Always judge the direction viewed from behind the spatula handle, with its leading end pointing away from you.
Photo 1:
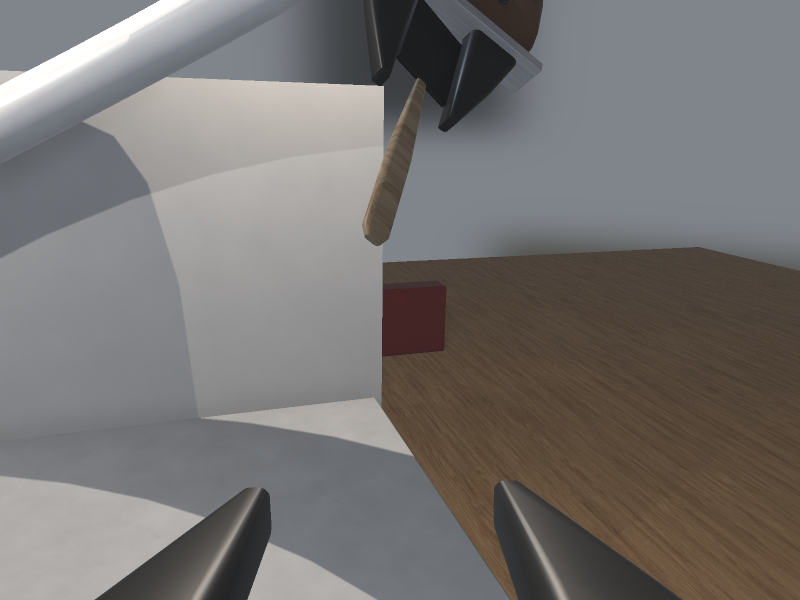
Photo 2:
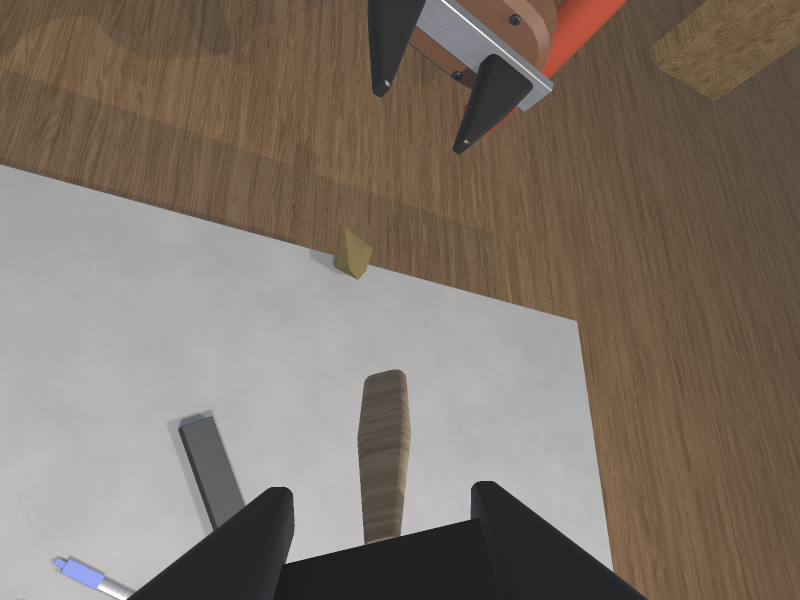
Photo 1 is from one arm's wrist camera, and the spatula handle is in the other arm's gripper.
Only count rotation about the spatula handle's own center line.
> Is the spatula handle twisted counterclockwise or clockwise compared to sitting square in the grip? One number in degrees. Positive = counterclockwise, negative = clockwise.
+13

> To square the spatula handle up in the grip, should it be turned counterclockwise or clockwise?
Clockwise

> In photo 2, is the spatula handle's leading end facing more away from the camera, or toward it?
Away
